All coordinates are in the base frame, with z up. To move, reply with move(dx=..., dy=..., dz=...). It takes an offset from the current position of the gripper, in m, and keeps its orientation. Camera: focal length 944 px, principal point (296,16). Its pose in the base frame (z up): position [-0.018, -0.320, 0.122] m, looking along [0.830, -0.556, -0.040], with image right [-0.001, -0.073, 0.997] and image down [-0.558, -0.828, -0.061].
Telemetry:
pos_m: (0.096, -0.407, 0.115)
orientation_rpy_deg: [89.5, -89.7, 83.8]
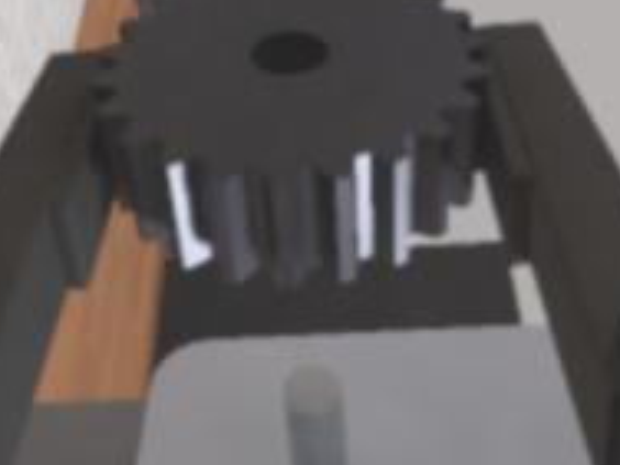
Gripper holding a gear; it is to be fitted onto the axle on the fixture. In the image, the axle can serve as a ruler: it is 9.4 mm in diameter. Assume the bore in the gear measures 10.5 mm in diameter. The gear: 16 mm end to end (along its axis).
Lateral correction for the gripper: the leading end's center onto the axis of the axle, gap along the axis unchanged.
move(dx=-0.006, dy=0.001, dz=-0.001)

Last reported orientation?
[89.5, -89.7, 83.8]
